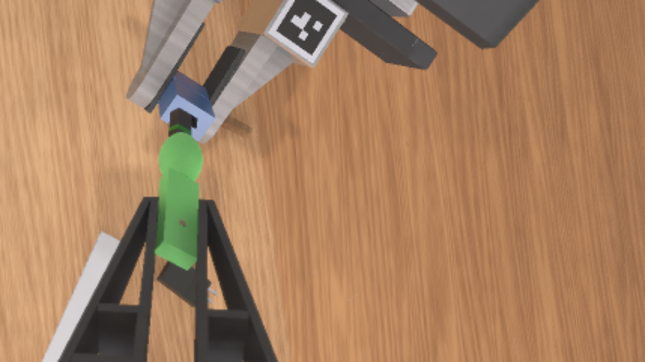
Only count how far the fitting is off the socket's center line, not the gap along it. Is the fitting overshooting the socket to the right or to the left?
left

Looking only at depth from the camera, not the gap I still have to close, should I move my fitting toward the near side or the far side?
Toward the far side.

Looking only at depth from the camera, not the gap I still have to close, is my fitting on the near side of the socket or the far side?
It's on the near side.

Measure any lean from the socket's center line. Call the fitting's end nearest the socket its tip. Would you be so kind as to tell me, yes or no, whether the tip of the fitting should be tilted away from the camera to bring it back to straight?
Yes

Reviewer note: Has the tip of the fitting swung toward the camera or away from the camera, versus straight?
The tip has swung 7° toward the camera.

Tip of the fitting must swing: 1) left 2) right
1
